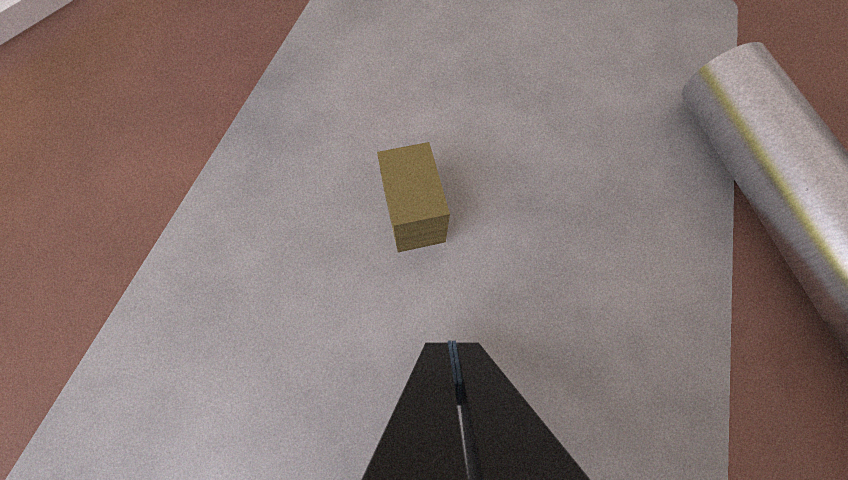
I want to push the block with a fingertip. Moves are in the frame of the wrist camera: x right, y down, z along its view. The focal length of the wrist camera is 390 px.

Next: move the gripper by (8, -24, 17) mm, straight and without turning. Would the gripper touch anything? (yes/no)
no
